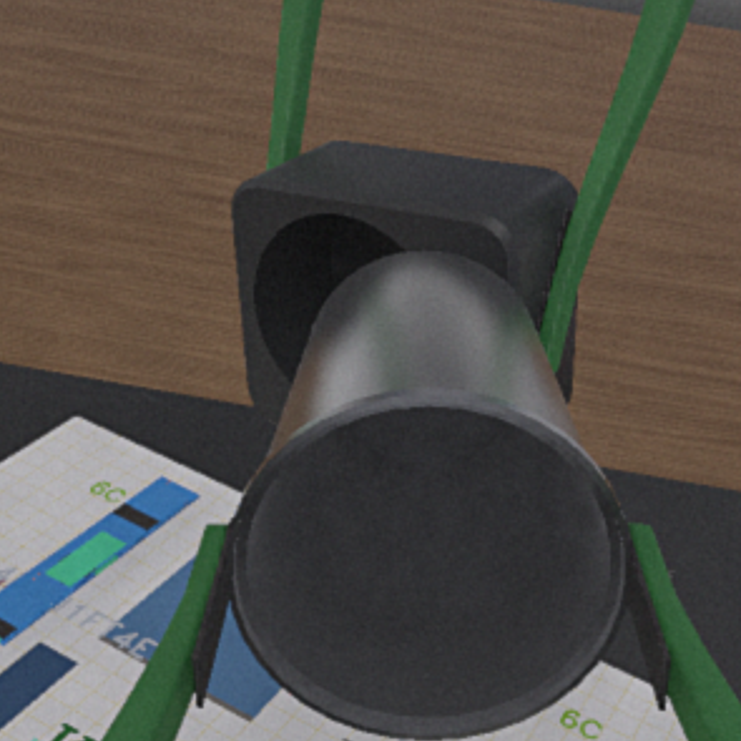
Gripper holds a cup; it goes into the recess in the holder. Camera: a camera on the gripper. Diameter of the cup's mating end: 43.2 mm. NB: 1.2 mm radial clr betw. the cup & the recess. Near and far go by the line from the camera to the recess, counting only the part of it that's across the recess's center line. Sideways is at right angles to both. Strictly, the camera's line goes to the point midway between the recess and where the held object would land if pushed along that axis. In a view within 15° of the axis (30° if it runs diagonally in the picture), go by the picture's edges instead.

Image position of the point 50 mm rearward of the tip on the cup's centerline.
(426, 489)
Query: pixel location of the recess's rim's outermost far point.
(282, 372)
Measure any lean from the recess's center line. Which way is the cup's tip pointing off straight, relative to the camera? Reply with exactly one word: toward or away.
away
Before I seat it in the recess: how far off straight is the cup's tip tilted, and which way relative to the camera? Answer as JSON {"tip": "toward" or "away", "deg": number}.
{"tip": "away", "deg": 25}
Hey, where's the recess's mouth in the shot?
(345, 322)
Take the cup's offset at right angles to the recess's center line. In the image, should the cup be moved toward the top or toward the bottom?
Top
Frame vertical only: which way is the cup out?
Toward the bottom
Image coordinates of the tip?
(423, 362)
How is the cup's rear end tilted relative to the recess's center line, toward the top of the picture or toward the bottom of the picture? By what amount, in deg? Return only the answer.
down, 16 degrees
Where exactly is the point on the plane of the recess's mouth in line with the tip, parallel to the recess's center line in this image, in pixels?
(449, 340)
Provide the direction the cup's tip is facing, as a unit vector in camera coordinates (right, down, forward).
[0.02, -0.43, 0.90]
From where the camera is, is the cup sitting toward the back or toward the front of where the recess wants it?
front
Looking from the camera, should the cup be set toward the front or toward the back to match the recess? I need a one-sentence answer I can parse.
It should be set toward the back.
